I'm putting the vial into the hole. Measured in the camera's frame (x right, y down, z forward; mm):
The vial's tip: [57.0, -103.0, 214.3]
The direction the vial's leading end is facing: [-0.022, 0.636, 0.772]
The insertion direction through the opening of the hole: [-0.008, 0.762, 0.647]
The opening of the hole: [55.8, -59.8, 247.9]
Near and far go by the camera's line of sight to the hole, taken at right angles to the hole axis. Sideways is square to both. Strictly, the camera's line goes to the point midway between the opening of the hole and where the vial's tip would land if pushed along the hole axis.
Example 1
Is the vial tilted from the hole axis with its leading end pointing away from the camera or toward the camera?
away
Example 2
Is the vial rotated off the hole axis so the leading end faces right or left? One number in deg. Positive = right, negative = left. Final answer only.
-3
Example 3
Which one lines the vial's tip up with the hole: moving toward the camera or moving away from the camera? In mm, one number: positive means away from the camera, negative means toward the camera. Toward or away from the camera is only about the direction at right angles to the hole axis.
-2.5
